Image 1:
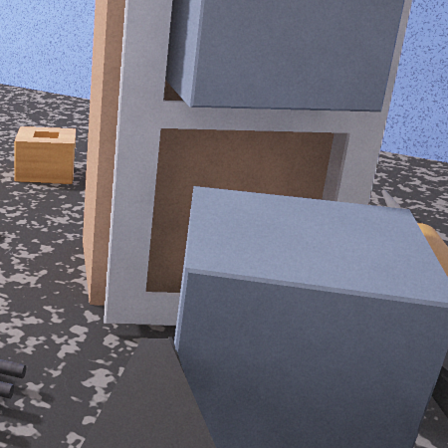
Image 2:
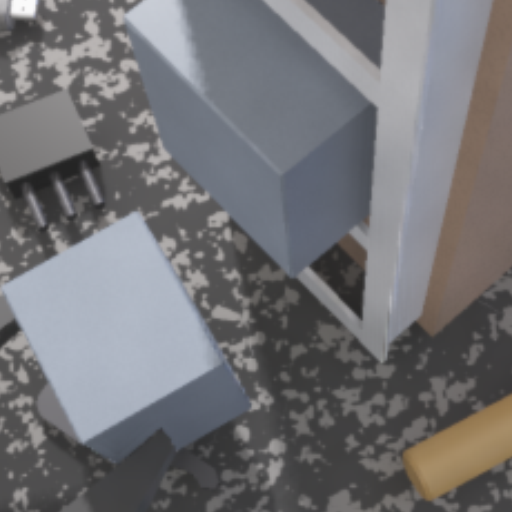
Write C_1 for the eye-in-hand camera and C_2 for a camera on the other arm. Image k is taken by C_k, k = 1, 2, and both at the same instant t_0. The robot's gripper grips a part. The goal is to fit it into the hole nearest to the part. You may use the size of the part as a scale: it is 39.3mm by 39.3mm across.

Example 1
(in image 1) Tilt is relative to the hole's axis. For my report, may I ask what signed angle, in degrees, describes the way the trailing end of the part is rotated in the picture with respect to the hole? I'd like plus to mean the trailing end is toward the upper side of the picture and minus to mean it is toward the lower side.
-5°

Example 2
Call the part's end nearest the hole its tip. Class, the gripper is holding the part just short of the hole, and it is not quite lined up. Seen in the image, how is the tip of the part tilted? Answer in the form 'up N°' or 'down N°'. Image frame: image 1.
up 5°

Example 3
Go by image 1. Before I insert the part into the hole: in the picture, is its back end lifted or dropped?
Dropped

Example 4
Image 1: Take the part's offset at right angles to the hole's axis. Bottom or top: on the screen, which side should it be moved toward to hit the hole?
top

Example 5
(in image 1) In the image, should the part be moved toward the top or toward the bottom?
Top

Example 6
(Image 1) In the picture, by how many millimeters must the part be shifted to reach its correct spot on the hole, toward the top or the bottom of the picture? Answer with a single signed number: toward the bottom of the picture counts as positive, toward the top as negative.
-2.1 mm

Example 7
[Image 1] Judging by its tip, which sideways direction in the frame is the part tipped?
Right

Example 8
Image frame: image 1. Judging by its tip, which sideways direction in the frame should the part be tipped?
Left
